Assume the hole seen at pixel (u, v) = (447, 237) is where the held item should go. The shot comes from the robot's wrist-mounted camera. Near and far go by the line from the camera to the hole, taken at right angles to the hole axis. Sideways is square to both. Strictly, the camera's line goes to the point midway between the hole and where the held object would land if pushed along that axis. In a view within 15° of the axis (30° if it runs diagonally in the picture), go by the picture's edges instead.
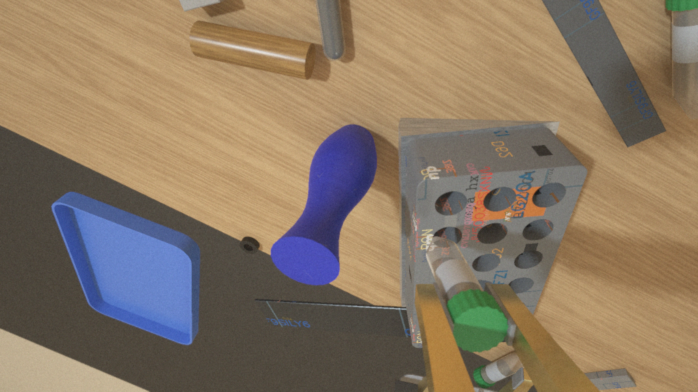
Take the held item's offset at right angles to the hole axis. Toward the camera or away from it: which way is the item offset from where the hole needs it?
Toward
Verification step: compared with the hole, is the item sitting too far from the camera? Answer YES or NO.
NO
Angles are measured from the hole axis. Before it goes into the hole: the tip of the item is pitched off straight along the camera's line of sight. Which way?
Away from the lens
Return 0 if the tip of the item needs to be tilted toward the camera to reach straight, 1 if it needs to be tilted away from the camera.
0
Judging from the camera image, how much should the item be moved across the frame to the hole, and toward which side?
6 mm toward the right
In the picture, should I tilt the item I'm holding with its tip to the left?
No
